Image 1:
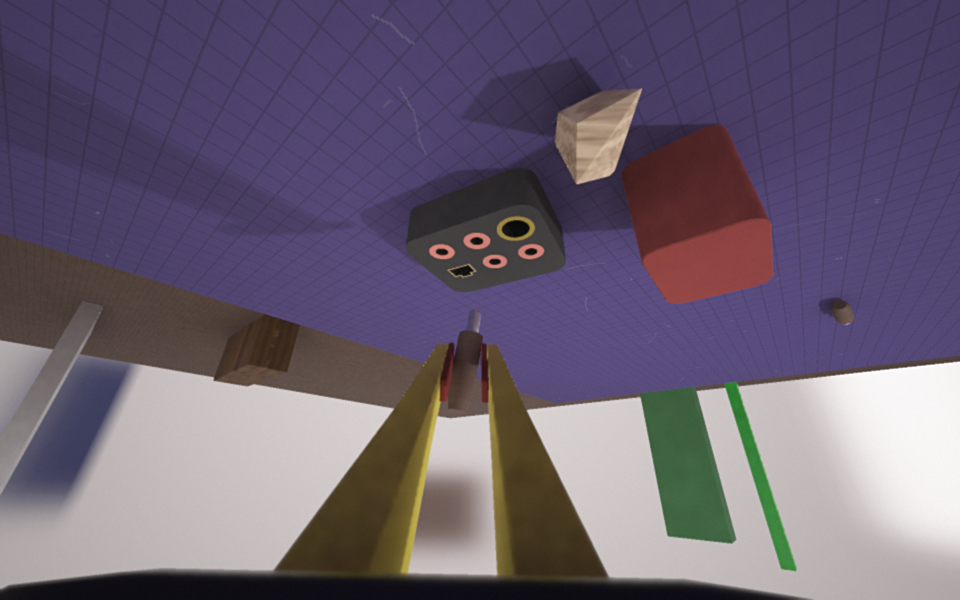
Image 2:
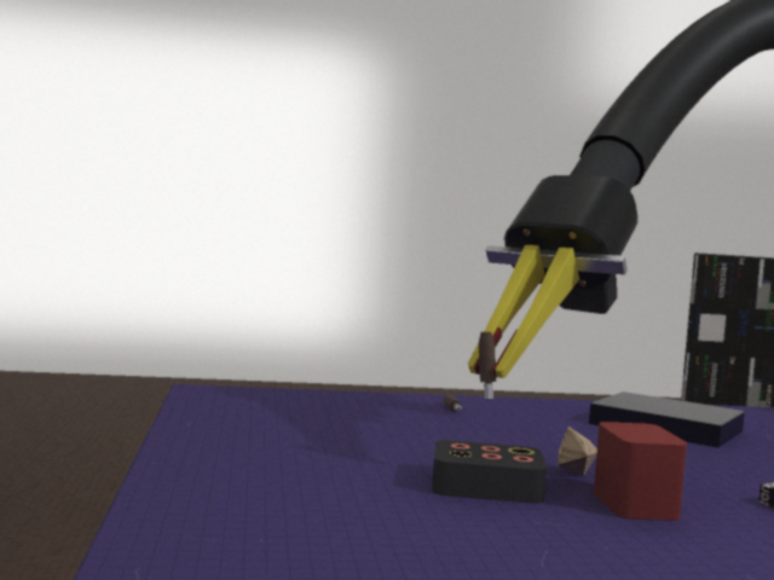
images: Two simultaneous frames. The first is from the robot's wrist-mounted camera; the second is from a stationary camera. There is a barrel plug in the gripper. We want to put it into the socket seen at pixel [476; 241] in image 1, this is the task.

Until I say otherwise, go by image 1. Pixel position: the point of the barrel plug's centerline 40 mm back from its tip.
(457, 406)
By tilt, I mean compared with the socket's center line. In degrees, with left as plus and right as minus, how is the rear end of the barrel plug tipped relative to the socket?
+9°
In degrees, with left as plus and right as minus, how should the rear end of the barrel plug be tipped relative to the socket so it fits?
-9°
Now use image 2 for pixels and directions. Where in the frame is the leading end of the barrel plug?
(489, 399)
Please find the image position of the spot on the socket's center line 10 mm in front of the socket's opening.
(491, 433)
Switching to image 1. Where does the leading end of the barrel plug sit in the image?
(475, 312)
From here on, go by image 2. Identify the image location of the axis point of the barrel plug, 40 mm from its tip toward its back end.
(486, 334)
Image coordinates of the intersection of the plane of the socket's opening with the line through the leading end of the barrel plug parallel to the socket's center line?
(485, 450)
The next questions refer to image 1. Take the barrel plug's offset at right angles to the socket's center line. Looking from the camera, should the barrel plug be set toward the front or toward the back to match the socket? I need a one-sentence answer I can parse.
It should be set toward the front.
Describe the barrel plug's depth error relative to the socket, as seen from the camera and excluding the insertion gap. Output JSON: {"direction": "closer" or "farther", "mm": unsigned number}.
{"direction": "farther", "mm": 8}
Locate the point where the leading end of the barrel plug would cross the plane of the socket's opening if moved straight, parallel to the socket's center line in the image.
(476, 250)
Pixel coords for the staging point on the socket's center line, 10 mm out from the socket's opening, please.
(476, 259)
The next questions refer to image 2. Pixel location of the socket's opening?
(490, 448)
